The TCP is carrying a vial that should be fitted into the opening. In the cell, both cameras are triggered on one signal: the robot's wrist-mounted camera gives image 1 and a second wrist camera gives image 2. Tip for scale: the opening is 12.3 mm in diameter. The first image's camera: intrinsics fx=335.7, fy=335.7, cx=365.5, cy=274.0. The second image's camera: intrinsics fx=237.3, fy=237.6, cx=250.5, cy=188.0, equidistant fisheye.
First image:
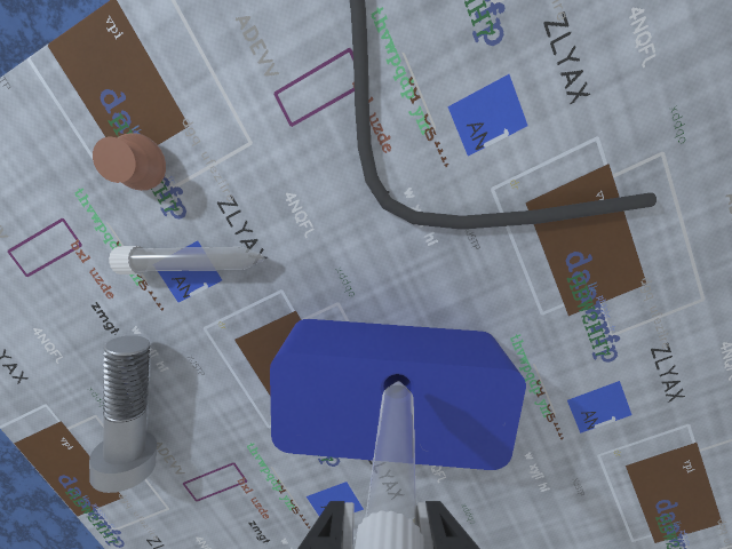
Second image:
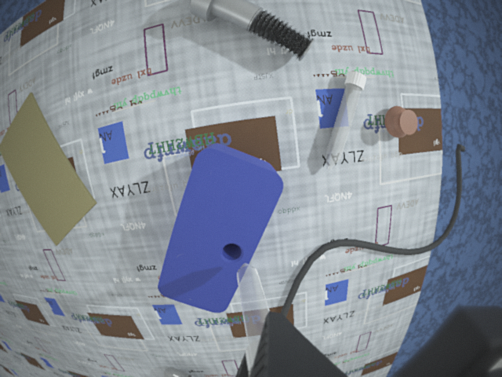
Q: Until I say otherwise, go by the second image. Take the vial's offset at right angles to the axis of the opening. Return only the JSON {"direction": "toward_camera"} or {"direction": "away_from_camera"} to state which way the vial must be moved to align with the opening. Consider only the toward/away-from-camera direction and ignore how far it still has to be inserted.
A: {"direction": "toward_camera"}
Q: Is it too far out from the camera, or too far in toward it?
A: Too far out from the camera, 2.3 mm.
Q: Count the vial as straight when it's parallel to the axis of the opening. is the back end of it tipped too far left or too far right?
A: right
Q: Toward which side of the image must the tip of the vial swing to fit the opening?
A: Right
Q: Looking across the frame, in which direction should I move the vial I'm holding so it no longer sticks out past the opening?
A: To the left.
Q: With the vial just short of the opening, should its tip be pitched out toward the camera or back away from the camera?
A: Out toward the camera
